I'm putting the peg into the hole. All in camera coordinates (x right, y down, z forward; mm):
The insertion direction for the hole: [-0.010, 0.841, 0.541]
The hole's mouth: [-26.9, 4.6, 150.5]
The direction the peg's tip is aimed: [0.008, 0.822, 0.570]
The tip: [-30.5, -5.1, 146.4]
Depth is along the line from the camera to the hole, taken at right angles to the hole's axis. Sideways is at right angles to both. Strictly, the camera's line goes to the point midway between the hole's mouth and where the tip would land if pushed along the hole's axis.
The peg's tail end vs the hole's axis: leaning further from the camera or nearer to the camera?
nearer
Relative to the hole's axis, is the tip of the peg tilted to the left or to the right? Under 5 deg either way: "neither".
neither
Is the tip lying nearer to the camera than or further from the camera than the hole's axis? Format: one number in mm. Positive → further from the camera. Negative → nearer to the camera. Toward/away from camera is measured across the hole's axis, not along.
2.5
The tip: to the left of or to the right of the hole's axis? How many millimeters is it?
left, 3.2 mm
